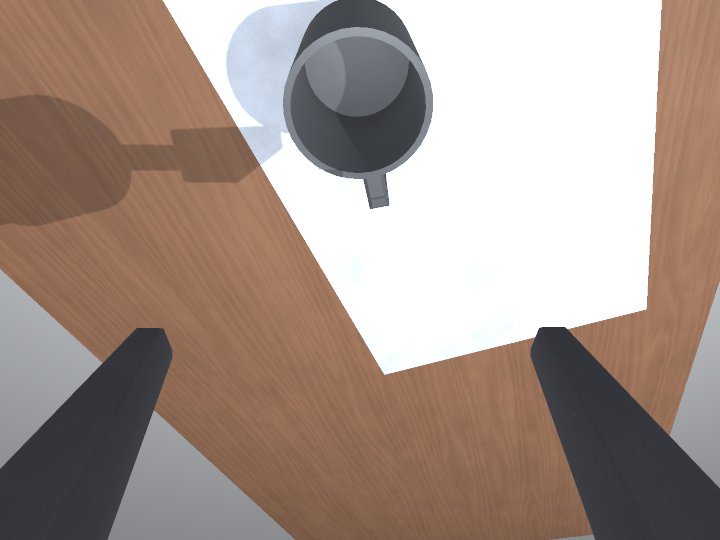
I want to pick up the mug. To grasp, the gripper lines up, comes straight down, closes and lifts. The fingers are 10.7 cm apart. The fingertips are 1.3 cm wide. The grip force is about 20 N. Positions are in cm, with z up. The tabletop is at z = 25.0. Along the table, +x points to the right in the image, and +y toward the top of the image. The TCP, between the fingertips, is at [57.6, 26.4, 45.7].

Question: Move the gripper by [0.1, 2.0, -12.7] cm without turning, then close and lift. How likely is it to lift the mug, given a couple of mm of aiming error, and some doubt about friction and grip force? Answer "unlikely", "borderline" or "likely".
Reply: likely
